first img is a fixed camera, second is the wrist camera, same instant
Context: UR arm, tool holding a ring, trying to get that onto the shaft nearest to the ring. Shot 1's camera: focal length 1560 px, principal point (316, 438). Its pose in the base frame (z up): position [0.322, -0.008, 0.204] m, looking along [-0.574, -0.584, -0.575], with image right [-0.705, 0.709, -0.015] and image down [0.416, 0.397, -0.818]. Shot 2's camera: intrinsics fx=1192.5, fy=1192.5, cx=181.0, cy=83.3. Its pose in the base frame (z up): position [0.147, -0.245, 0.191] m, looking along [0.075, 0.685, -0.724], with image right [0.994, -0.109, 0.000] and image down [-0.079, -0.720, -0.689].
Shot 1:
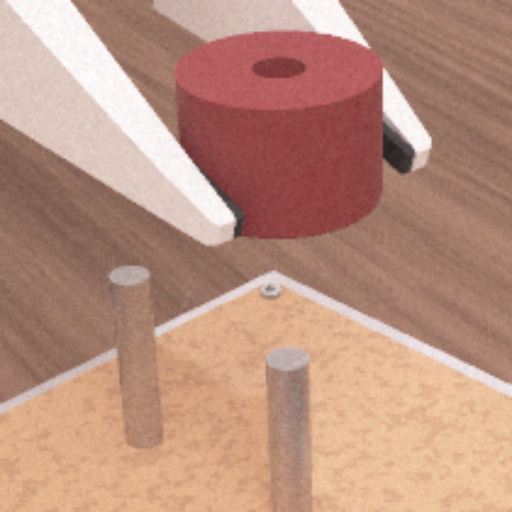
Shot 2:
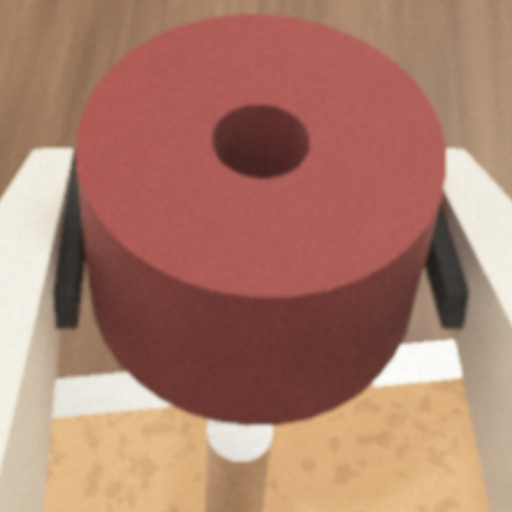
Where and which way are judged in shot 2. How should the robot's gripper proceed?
It's lined up and straight, so slide it straight on.
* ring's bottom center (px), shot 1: (282, 193)
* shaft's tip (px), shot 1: (287, 358)
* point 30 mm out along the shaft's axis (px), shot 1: (282, 204)
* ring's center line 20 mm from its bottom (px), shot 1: (279, 77)
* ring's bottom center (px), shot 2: (250, 279)
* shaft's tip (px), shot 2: (239, 430)
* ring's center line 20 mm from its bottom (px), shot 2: (259, 151)
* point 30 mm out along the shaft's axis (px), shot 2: (250, 290)
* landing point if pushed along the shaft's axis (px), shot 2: (239, 430)
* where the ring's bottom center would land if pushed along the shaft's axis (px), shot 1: (287, 358)
